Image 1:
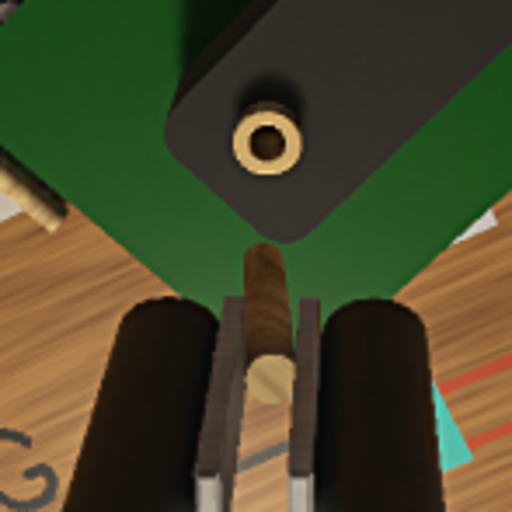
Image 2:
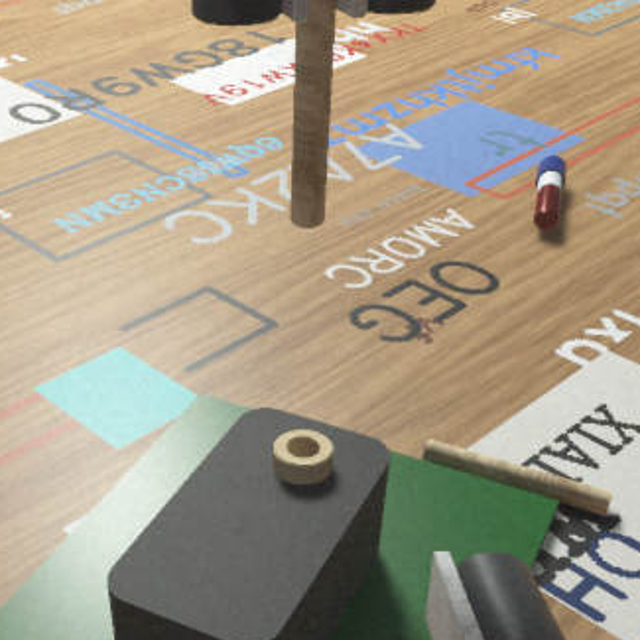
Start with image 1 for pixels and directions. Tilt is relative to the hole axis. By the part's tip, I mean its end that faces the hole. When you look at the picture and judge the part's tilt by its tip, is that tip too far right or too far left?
The tip is too far left.
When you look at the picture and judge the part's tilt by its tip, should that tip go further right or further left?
The tip should go further right.
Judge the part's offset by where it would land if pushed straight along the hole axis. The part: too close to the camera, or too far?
Too far
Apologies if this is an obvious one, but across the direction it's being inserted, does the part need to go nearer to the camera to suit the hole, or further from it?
nearer
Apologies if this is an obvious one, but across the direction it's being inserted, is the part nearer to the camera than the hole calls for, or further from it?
further
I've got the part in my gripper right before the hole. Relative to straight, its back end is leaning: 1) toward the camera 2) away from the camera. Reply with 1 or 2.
1
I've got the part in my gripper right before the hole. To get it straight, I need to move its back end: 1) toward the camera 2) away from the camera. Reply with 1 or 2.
2
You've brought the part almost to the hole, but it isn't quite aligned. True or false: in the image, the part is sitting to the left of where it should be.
False
